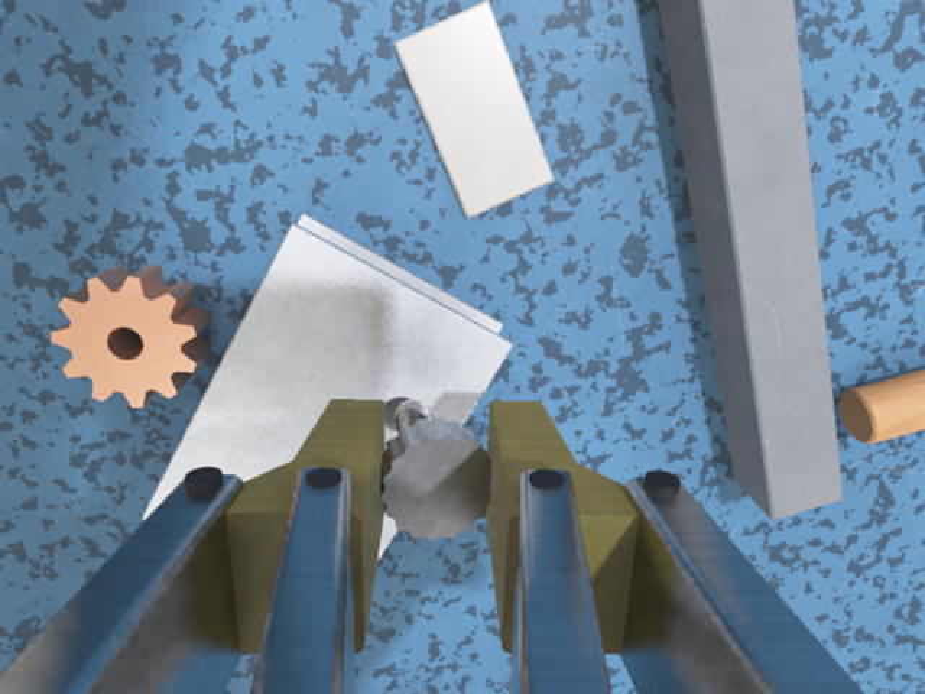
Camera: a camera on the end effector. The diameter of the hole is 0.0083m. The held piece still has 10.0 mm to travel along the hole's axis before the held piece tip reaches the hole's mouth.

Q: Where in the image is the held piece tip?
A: (412, 416)
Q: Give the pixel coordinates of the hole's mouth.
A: (400, 415)
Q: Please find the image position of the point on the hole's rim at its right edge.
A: (418, 414)
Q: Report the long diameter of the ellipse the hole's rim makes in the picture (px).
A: 37 px
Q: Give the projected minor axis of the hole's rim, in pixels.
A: 34 px
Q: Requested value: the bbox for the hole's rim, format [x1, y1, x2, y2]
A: [381, 398, 418, 432]
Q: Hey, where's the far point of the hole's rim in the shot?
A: (400, 432)
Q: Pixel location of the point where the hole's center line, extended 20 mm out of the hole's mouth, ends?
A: (400, 457)
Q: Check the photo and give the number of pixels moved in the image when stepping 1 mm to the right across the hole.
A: 4.5
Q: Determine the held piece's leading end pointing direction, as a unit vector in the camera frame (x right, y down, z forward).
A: [-0.22, -0.29, 0.93]
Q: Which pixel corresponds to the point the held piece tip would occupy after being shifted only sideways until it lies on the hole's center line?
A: (400, 435)
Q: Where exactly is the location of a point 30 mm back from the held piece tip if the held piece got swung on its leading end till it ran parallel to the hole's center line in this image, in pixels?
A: (415, 491)
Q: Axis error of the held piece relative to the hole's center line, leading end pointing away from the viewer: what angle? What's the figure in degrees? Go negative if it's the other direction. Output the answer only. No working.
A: 1
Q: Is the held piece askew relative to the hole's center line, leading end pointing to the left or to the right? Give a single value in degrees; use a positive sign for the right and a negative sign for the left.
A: -7
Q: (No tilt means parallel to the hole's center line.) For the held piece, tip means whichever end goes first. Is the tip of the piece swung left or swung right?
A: It's swung left.
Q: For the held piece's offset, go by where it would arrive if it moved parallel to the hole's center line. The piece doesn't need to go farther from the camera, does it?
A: Yes, it does.
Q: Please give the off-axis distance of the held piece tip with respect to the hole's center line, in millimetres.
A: 5 mm
